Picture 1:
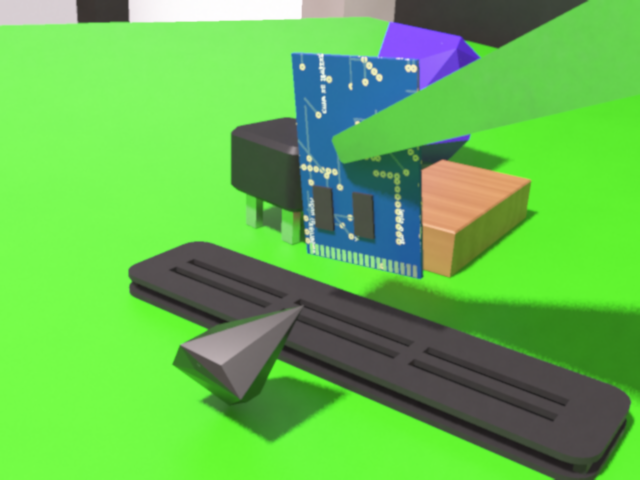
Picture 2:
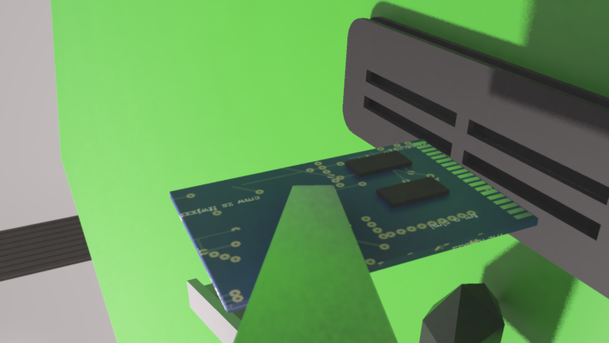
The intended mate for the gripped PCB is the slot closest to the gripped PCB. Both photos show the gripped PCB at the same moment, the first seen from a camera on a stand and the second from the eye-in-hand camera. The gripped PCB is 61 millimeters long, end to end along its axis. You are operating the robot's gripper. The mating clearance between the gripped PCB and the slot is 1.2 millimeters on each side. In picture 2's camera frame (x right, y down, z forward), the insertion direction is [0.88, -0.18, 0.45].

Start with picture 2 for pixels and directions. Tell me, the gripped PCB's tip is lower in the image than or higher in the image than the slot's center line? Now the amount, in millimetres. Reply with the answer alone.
lower, 1.2 mm
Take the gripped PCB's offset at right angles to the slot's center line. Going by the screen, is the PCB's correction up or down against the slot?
The correction is up on the screen.
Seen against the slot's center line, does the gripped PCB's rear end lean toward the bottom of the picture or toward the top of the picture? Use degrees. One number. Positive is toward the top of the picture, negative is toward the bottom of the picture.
-0.1
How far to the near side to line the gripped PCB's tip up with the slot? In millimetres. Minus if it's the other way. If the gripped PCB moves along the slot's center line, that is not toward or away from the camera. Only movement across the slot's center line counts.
-2.1
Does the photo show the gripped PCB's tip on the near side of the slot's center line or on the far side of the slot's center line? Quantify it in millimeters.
near side, 2.1 mm
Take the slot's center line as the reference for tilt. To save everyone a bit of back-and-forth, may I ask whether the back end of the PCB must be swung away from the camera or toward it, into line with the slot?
Toward
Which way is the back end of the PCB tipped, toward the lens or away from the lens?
Away from the lens
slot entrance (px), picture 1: (351, 321)
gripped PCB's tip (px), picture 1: (362, 265)
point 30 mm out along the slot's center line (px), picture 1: (358, 230)
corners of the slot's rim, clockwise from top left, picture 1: (292, 302), (300, 298), (415, 341), (408, 347)
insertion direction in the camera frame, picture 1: [-0.05, 0.92, 0.38]
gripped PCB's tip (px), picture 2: (473, 176)
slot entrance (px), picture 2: (530, 157)
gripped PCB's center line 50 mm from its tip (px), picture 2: (252, 229)
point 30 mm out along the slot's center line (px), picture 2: (428, 181)
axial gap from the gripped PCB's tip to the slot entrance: 19.7 mm
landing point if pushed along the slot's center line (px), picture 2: (538, 161)
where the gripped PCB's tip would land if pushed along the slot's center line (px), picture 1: (358, 323)
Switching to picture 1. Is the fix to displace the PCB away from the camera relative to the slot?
Yes
